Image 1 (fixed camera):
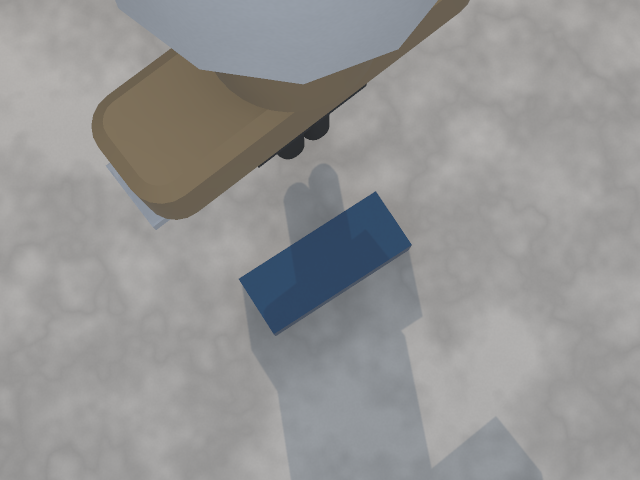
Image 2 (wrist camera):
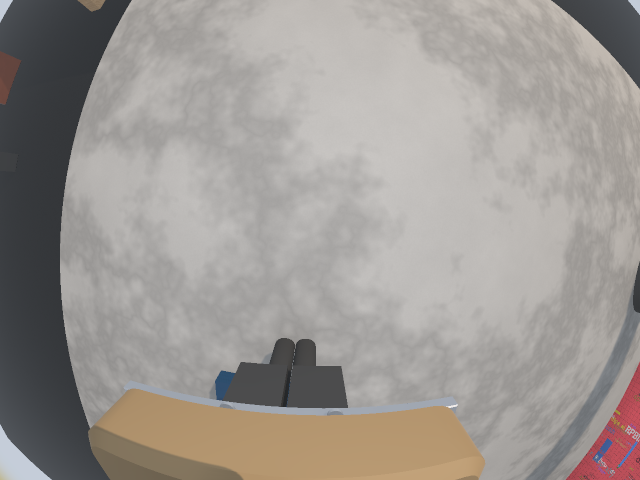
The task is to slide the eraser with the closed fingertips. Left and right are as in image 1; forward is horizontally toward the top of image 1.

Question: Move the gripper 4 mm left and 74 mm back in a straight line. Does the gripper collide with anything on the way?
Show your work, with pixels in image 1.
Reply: Path of the gripper's tip: (301, 136) to (290, 342)
Height above the table: 8 mm to 8 mm
After 33 mm, a finger hits the eraser at (291, 245).
Answer: Yes
